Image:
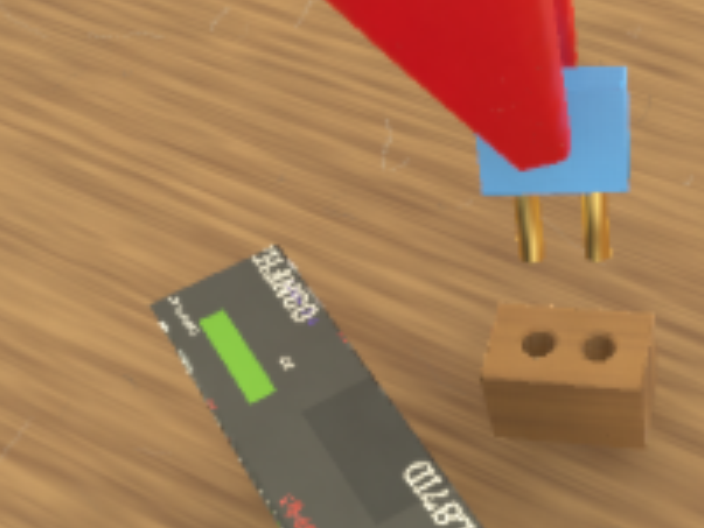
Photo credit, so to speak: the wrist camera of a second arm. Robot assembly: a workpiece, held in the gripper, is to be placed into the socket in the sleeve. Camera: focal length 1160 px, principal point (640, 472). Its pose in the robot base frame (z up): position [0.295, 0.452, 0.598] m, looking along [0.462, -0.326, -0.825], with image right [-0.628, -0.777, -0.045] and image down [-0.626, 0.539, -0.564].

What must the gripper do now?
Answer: Tilt the workpiece's upper end 3° left and 20° towards the camera, pivoting on its tip. Roll it 7° clockwise, as seen from its upper end. Move the workpiece 1.8 mm left and 3.4 mm towards the camera. Then slide it straight in.
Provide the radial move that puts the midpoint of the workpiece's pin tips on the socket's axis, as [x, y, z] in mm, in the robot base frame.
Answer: [-2.0, 3.3, 0.0]
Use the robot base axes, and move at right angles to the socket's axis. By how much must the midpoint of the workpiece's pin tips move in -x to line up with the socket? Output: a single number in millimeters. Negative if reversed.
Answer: 2.0
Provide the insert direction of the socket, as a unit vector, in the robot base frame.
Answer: [0.00, 0.00, -1.00]
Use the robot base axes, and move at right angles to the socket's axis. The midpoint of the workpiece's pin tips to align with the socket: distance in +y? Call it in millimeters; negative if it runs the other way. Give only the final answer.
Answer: 3.3
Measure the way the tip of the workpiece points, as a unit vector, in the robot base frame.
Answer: [-0.27, 0.22, -0.94]
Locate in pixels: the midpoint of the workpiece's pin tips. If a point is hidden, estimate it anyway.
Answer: (564, 256)
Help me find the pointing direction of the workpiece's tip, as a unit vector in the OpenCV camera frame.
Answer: [0.04, 0.82, 0.58]
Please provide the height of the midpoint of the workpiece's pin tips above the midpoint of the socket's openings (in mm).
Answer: 20.1 mm
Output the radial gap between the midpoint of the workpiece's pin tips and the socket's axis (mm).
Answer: 3.8 mm
